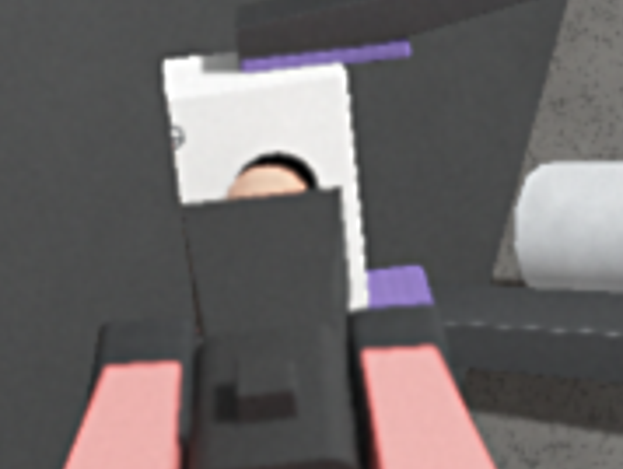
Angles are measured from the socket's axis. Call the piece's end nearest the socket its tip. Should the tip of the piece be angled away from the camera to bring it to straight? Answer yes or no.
yes

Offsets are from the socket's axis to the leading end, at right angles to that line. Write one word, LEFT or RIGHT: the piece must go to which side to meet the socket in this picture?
RIGHT

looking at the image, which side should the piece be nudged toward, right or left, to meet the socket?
right

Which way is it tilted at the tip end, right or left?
right
